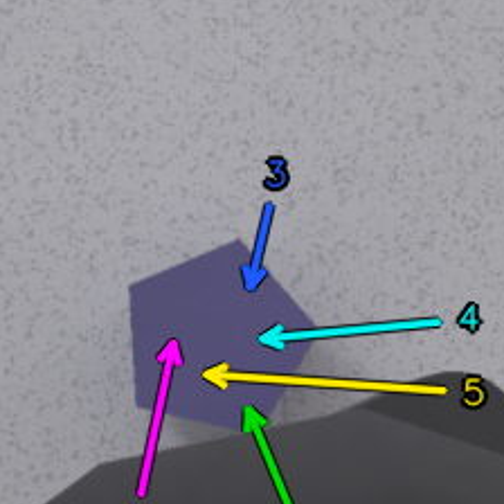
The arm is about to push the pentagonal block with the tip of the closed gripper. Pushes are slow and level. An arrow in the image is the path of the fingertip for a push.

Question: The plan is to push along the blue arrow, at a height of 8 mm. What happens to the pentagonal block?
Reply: It slides along with almost no turn.
